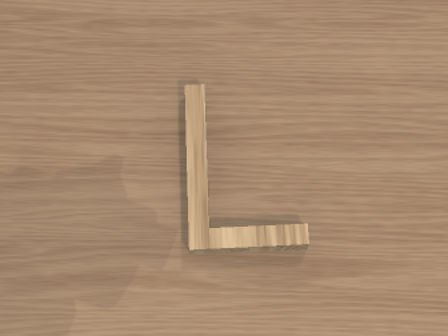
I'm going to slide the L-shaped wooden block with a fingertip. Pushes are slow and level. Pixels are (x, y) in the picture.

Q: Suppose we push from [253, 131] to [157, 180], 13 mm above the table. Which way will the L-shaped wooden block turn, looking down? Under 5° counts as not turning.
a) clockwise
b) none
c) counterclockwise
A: c
